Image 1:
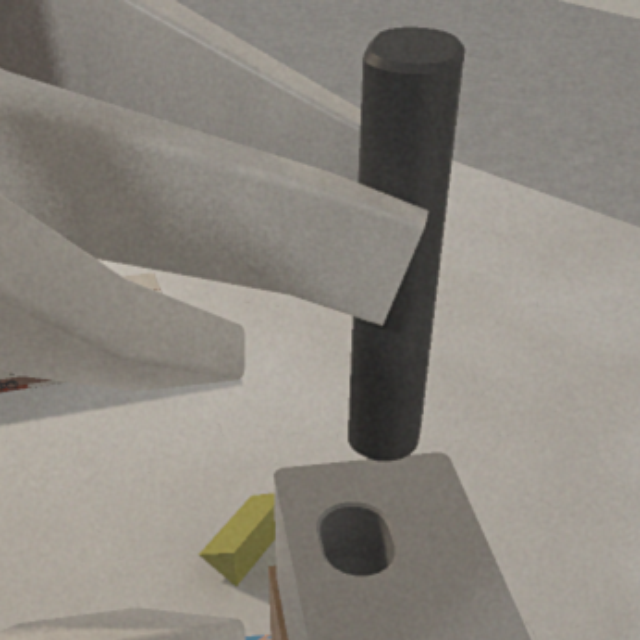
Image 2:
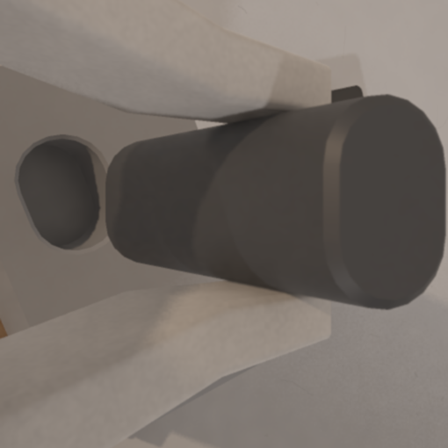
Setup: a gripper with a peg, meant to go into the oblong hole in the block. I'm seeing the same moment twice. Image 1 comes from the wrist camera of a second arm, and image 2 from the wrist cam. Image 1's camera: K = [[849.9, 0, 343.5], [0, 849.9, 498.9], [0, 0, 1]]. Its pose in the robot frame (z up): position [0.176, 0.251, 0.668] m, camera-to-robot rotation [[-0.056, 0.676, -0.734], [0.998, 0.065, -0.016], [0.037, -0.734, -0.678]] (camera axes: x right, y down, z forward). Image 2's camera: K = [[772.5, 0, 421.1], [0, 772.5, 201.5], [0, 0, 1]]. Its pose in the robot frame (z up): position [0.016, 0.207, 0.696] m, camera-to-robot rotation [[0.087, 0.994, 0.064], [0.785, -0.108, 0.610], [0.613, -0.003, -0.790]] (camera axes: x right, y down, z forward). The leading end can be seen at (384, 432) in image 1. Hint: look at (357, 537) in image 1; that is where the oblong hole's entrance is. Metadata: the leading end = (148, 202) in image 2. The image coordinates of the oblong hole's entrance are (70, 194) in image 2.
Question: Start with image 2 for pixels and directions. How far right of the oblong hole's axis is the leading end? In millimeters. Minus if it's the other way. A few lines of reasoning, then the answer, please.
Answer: Leading end at (148, 202), oblong hole at (70, 194)
Gap along the axis ≈ 37.3 mm
Pushed straight in, it lands at (94, 202)
Its miss has a component of 23.2 px right
Scale that way ≈ 4.63 px/mm
Offset = 23.2 / 4.63 = 5.0 mm
So: +5.0

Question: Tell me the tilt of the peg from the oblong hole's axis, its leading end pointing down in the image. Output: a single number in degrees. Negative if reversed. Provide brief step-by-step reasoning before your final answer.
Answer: Leading end at (148, 202)
50 mm back along its center line: (263, 202)
If it were straight, that would be at (266, 200)
The difference has a component of 1.1 px down in the image
At about 7.09 px/mm, that's 1.1 / 7.09 = 0.2 mm
Its back end leans asin(0.2 / 50) = 0° that way
So: 0

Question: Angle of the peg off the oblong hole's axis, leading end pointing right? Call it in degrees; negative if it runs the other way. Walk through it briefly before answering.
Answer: Leading end at (148, 202)
50 mm back along its center line: (263, 202)
If it were straight, that would be at (266, 200)
The difference has a component of 2.3 px left
At about 6.48 px/mm, that's 2.3 / 6.48 = 0.4 mm
Its back end leans asin(0.4 / 50) = 0° that way
So: 0

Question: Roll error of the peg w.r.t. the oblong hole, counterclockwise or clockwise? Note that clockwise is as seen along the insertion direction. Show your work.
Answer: Across its leading end, its midline runs from (148, 147) to (148, 256)
Matched to the oblong hole, that would run from (128, 150) to (167, 252)
So it's rolled about 21° clockwise
So: Clockwise

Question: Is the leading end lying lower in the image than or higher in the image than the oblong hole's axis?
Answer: Lower

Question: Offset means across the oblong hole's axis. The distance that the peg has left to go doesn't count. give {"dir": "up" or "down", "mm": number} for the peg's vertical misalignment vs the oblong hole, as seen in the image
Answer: {"dir": "down", "mm": 1.7}

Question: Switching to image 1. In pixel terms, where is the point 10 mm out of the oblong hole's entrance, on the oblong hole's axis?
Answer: (358, 509)

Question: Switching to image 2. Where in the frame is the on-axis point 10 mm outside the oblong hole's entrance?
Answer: (82, 194)

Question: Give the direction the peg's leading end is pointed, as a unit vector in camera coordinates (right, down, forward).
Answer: [-0.61, 0.00, 0.79]

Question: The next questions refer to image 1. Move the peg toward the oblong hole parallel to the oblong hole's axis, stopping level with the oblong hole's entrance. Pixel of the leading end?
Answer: (375, 544)
